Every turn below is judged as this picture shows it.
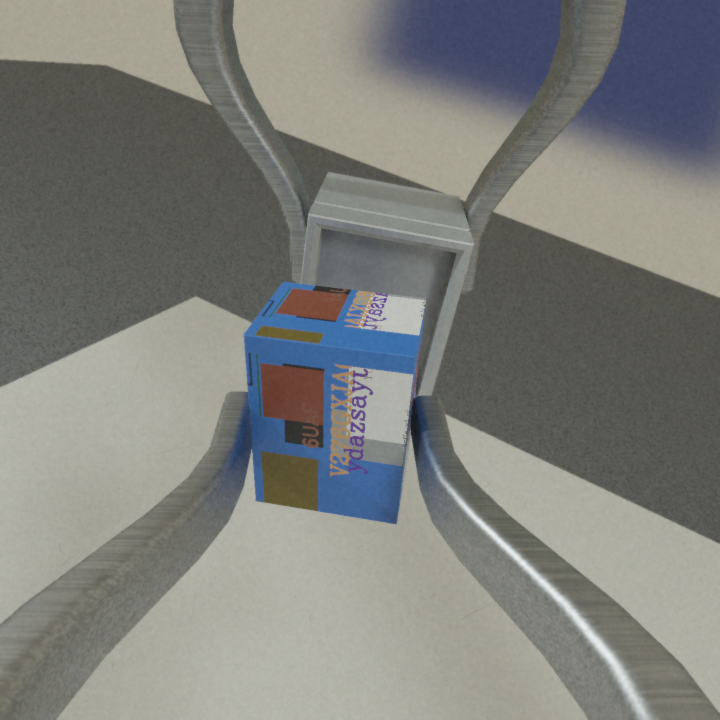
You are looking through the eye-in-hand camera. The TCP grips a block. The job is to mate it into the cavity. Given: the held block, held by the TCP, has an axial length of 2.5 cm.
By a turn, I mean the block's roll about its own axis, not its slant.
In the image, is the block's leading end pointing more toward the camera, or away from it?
Away
